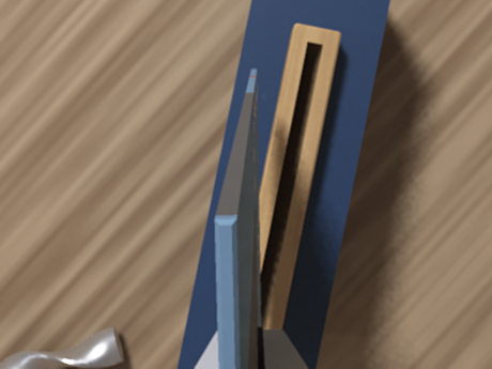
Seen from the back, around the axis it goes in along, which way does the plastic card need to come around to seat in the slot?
Clockwise
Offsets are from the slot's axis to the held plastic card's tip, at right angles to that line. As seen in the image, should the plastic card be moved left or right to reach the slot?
Right
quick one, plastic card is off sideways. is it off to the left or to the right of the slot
to the left
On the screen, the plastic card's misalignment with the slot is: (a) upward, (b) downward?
(b) downward
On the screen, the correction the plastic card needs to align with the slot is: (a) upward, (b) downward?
(a) upward
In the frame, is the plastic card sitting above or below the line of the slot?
Below
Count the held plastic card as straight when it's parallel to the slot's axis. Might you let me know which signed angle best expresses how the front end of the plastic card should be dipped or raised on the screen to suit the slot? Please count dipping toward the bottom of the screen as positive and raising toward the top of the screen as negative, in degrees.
+8°
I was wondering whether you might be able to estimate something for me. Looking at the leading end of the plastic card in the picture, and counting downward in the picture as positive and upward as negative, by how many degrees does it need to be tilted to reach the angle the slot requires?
+8°
